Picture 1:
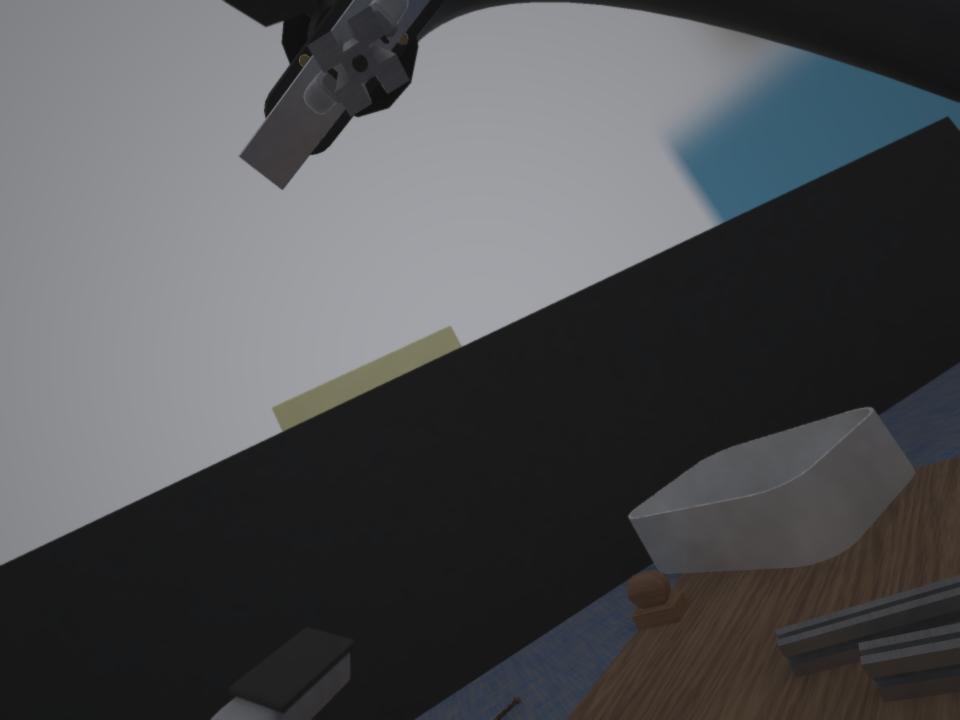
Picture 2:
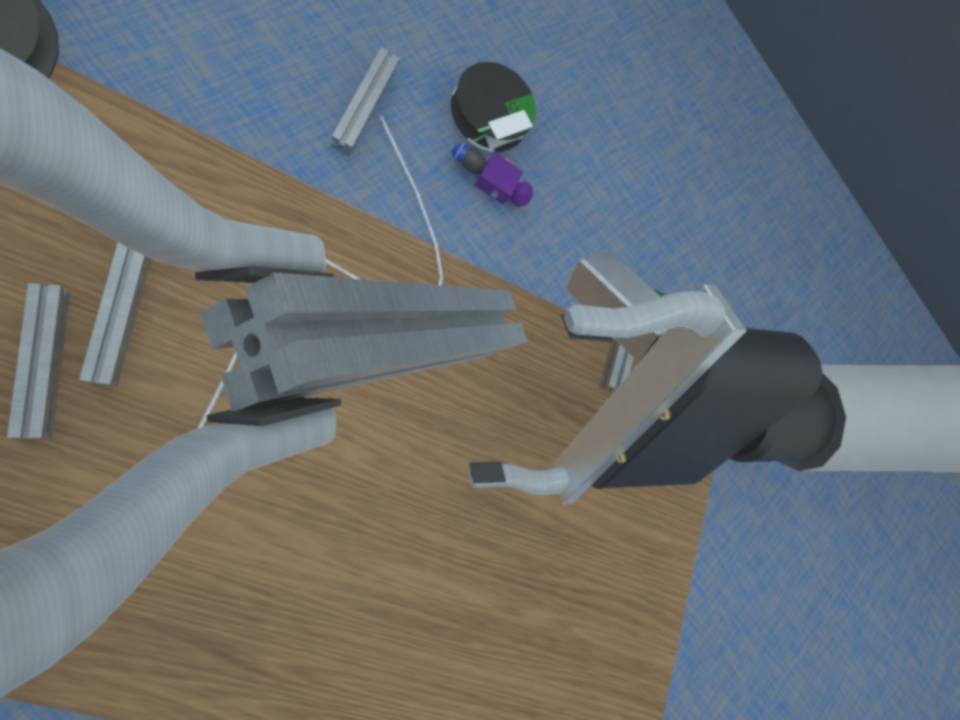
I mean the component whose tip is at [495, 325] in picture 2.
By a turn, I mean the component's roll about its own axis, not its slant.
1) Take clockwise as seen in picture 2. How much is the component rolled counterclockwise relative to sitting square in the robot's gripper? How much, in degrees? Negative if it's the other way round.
18
